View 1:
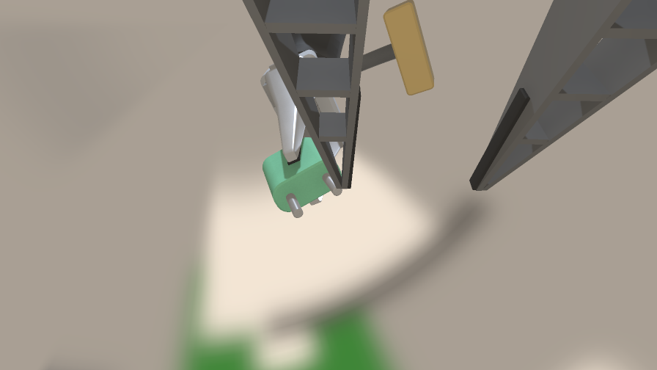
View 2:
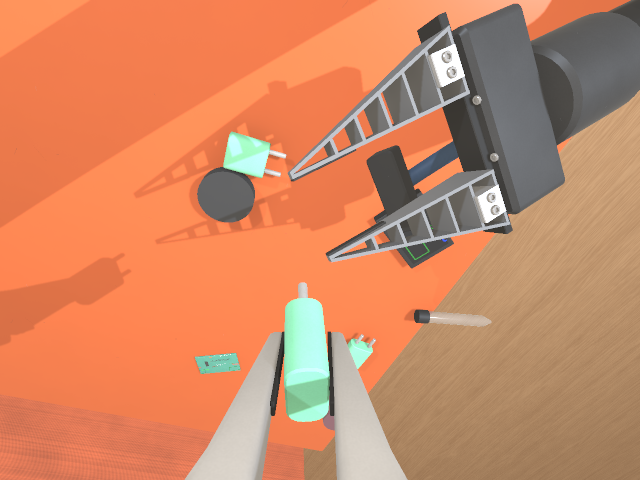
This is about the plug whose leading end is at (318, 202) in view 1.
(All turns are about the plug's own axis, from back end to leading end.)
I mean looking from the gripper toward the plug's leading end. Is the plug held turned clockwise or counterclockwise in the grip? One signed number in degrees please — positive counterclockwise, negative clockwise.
-1
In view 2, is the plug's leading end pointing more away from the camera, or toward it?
Away
